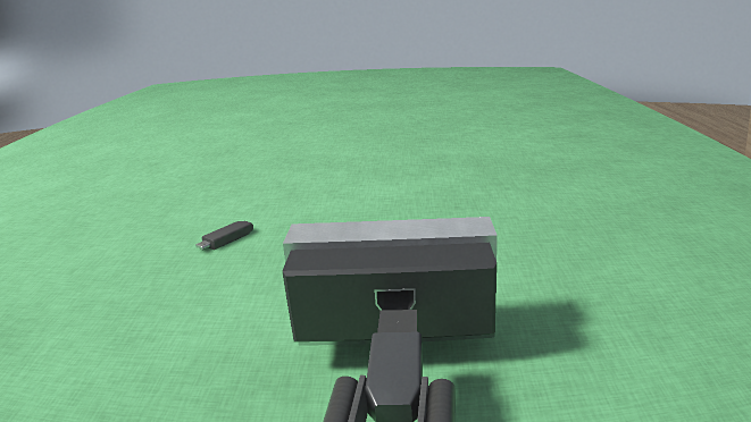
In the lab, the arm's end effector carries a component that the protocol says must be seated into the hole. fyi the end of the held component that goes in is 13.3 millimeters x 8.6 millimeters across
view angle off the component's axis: 32°
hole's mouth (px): (395, 301)
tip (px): (399, 319)
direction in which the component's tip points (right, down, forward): [-0.07, -0.35, 0.94]
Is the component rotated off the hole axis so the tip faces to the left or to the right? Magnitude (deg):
right, 2°
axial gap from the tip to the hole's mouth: 7.4 mm
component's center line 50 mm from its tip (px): (393, 410)
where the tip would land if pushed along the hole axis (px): (399, 309)
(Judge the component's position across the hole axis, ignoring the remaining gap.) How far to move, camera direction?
3.5 mm toward the camera.
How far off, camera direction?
3.5 mm too far from the camera.
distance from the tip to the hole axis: 3.8 mm
